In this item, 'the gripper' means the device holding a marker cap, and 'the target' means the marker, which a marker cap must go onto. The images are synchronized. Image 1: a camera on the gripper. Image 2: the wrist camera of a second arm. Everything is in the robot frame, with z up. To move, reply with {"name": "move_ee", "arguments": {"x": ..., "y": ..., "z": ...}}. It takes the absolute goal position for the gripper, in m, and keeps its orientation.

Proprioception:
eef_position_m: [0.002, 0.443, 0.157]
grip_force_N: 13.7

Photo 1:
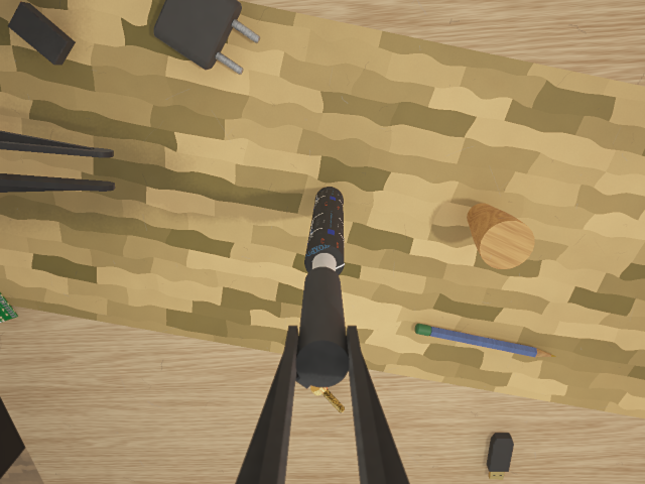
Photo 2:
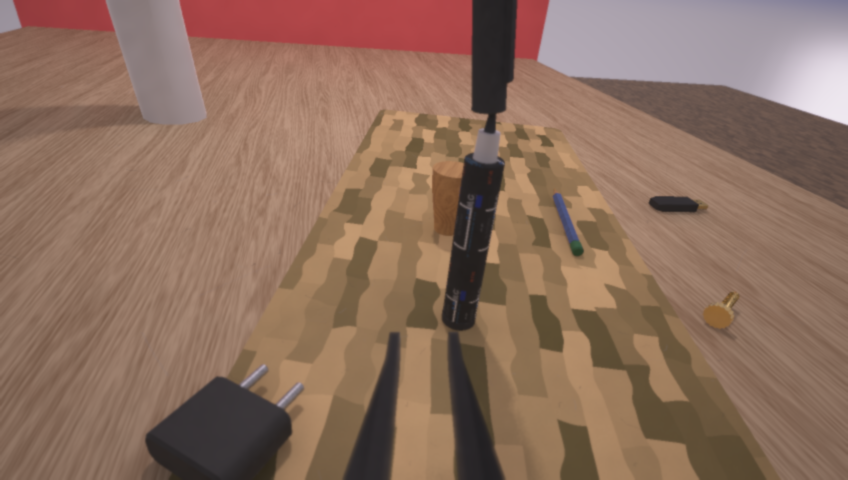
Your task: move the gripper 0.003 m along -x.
{"name": "move_ee", "arguments": {"x": -0.001, "y": 0.443, "z": 0.157}}
